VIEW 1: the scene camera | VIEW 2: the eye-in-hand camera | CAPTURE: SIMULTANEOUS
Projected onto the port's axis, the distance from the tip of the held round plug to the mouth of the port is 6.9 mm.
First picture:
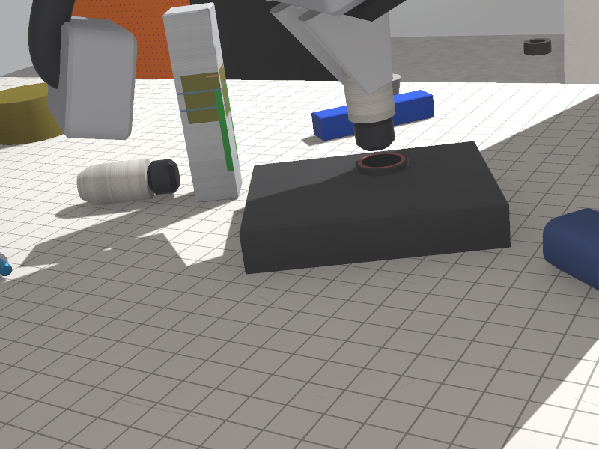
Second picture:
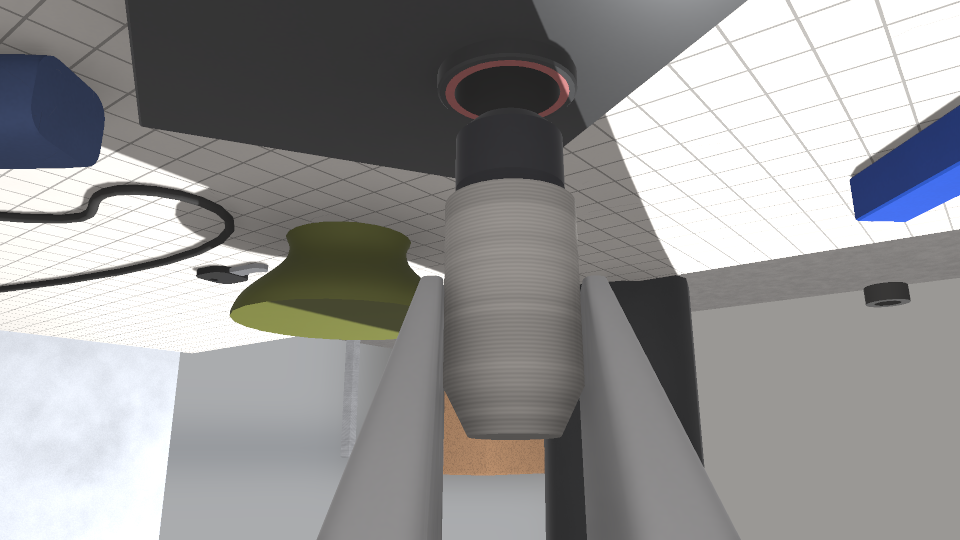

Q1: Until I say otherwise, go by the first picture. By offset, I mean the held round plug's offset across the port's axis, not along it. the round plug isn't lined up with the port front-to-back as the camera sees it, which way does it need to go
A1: back, away from the camera

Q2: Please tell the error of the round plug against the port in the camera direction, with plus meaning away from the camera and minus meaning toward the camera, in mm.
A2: -1 mm

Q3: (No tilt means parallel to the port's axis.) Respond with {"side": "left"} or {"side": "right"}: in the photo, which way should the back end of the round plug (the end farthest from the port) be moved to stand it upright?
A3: {"side": "right"}

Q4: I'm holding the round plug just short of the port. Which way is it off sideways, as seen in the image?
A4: Left.

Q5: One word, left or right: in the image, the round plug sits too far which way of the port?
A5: left
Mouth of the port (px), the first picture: [381, 160]
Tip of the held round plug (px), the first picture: [376, 146]
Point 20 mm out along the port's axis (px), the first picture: [377, 116]
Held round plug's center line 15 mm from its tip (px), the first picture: [371, 113]
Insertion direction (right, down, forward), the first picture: [0.12, 0.92, 0.38]
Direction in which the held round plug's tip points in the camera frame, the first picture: [0.17, 0.91, 0.39]
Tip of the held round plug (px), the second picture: [508, 127]
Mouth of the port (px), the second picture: [507, 94]
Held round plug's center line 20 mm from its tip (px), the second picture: [510, 242]
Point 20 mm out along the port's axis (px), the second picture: [508, 206]
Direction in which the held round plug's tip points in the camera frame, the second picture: [0.00, -0.95, 0.30]
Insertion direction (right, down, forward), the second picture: [0.00, -0.97, 0.26]
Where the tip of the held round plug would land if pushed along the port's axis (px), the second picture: [508, 89]
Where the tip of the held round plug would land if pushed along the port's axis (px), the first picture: [377, 161]
